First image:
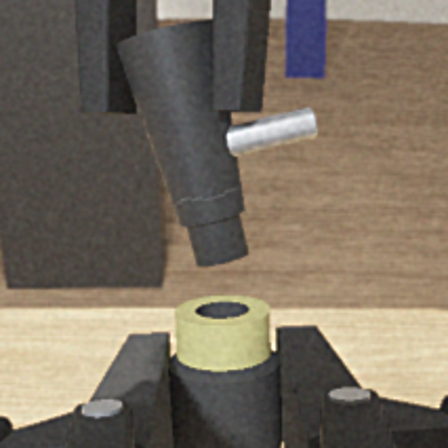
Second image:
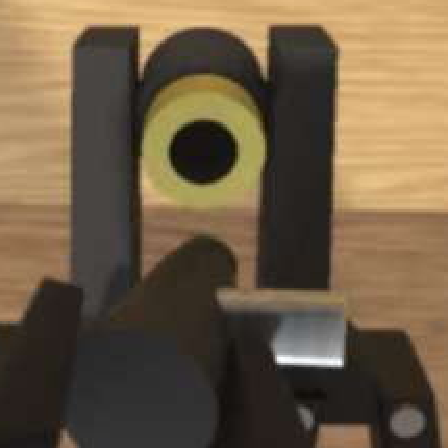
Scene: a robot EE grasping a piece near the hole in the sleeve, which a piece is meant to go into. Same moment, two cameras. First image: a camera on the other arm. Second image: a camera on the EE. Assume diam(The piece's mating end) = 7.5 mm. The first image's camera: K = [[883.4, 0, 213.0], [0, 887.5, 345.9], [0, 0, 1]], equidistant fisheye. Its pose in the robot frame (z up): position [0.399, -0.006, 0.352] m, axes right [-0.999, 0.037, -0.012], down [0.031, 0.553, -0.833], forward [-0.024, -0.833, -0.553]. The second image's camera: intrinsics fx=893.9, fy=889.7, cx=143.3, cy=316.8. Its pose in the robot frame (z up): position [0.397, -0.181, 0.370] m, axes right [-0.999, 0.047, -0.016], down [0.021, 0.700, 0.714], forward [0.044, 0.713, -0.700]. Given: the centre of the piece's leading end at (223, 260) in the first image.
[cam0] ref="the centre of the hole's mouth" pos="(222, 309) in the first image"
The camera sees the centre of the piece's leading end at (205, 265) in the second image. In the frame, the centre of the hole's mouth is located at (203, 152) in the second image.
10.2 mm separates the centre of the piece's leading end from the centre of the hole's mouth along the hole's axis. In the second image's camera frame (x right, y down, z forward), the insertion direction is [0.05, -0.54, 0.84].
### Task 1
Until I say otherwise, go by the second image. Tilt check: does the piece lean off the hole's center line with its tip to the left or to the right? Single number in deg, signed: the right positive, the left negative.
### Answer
11
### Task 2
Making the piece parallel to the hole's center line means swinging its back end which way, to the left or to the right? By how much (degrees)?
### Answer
right, 11°
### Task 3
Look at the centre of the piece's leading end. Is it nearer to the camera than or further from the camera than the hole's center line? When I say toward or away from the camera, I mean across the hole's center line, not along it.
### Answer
further
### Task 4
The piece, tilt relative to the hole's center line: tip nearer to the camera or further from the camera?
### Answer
further
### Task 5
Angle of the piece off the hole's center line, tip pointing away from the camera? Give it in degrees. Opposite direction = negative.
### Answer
8
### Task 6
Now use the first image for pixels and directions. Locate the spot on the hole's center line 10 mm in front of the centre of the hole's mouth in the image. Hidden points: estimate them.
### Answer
(219, 244)
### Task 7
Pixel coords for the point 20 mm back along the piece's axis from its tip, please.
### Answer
(187, 116)
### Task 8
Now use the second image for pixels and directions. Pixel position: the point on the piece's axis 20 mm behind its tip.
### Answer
(165, 343)
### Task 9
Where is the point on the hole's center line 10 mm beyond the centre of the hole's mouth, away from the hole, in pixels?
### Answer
(204, 188)
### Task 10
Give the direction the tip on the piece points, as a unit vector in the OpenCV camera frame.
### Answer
[0.25, -0.42, 0.88]
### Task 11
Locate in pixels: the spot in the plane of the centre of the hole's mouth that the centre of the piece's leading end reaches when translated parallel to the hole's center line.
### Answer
(204, 224)
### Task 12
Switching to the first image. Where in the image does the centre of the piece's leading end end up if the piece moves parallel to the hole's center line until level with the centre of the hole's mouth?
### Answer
(225, 331)
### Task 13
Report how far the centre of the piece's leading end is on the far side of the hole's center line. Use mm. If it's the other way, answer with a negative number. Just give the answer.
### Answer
-9.4
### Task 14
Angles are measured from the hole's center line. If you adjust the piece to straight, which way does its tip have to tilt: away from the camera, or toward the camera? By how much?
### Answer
Away from the camera, 7 degrees
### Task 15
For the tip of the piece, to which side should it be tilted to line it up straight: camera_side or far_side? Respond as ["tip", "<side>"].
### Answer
["tip", "far_side"]
